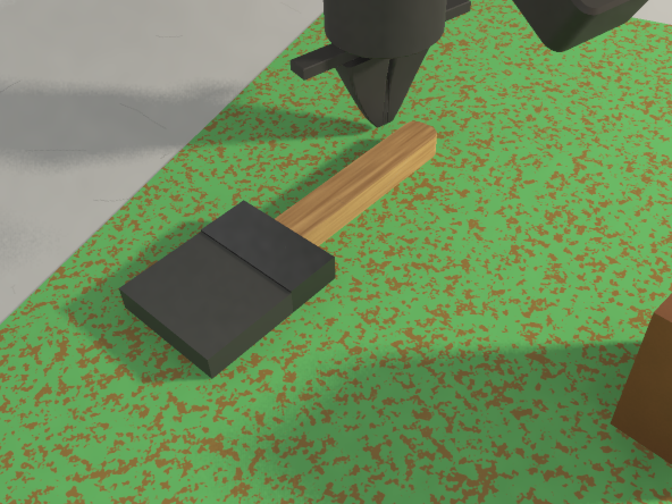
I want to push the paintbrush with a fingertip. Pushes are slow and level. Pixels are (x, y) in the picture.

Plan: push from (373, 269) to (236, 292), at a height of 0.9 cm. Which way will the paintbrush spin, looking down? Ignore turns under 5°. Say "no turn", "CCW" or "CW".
CW
